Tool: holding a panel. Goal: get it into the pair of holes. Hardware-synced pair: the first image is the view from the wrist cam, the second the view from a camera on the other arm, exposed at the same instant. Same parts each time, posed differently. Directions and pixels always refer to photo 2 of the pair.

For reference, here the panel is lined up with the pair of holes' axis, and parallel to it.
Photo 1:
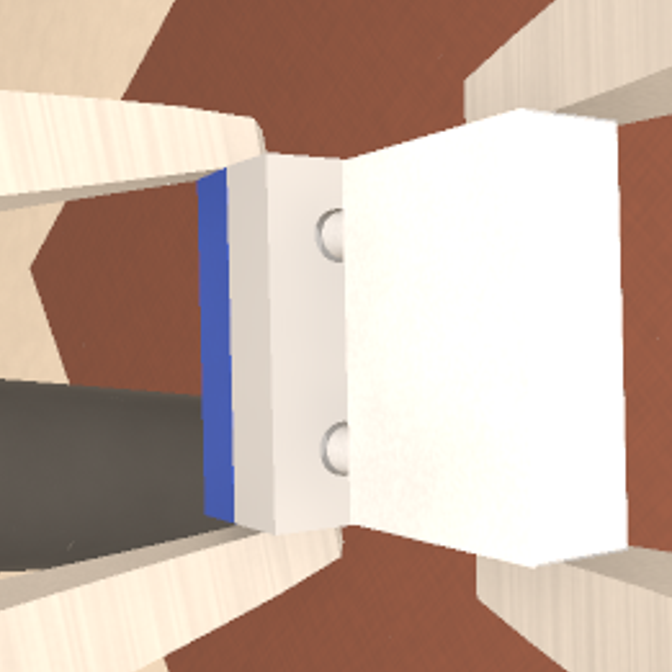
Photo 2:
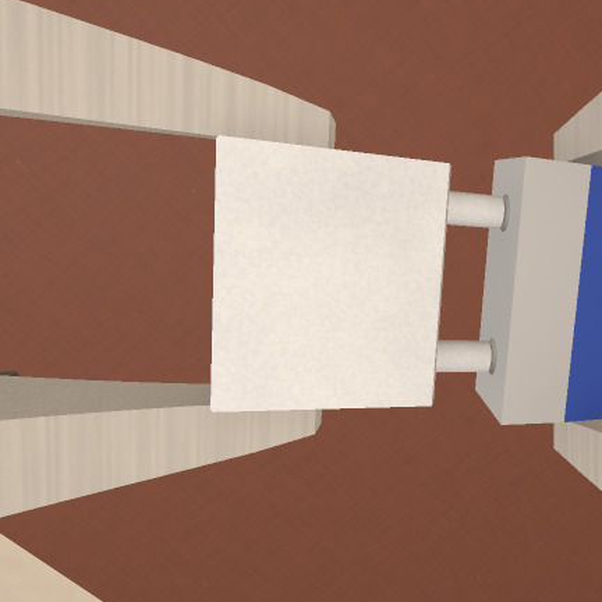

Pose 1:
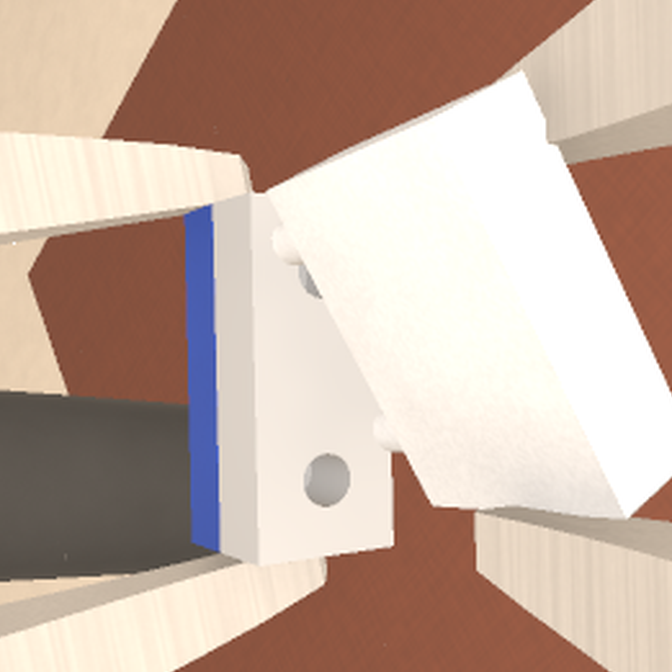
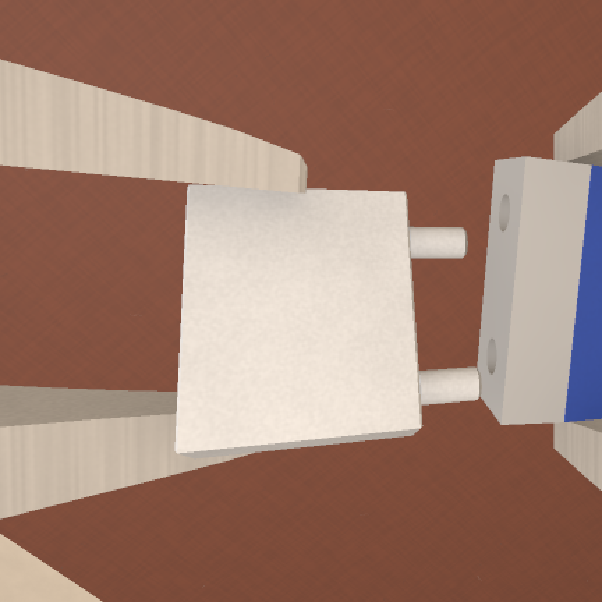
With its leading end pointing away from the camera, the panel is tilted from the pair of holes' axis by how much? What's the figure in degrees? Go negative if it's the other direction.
-0.9
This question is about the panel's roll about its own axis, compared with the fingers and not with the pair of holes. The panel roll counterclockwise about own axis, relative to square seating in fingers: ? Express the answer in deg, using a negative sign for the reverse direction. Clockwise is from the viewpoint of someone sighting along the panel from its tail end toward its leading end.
+27.9
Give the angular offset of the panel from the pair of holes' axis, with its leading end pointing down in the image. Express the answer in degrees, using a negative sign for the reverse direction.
-3.8
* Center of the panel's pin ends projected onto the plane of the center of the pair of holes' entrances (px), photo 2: (495, 311)
